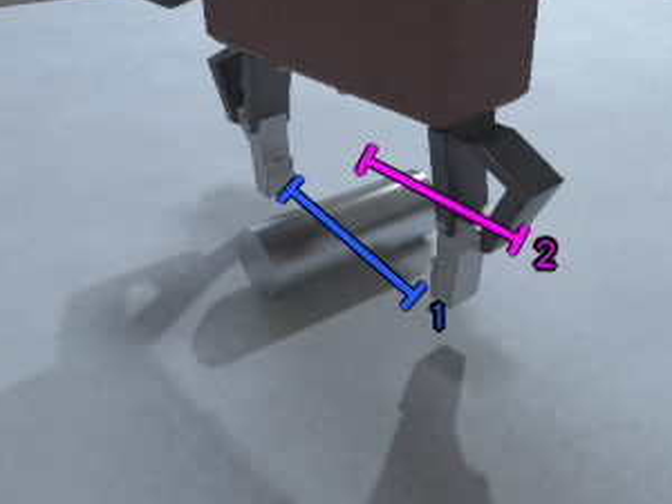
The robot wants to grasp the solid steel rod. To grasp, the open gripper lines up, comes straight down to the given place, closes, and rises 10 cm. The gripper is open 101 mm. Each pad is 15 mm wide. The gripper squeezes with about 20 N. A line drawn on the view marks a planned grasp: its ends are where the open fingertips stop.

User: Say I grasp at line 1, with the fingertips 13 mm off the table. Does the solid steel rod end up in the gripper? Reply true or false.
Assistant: true
